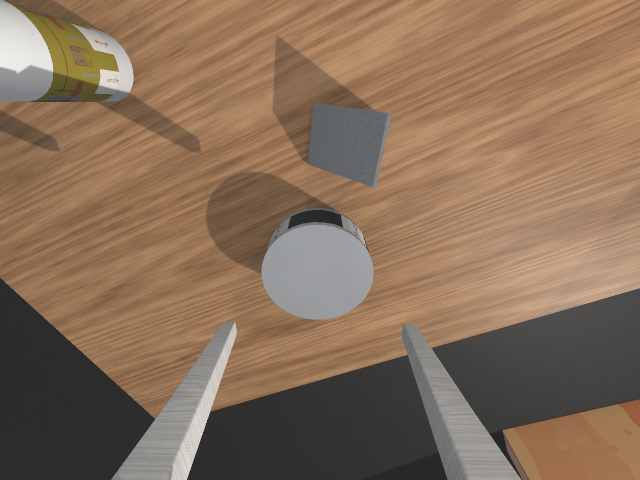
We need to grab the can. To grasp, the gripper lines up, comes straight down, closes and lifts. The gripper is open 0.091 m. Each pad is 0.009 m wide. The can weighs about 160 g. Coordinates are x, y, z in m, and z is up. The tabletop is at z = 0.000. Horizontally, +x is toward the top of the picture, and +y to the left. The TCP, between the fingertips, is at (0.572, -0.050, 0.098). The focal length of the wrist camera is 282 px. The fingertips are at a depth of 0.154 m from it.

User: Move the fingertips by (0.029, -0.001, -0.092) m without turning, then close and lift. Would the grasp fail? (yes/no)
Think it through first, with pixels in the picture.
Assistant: Open fingertips: (264, 216) and (378, 217)
Their height above the table: 0.005 m
Way in: clear.
The fingers overlap it by 0.030 m from their tips.
They only catch its edge, so the first finger pushes it aside.
Answer: yes

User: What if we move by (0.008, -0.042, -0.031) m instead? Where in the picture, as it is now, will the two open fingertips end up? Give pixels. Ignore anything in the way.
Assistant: (313, 282) and (457, 283)

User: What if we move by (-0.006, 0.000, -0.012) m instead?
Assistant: (242, 320) and (396, 322)

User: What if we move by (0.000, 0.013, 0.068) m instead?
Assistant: (143, 473) and (417, 476)

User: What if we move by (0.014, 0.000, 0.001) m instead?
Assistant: (232, 308) and (406, 310)

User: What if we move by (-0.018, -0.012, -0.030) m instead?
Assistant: (268, 316) and (404, 318)

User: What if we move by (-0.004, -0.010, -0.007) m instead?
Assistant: (257, 324) and (415, 325)

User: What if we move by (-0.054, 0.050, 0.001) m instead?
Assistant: (167, 394) and (311, 396)
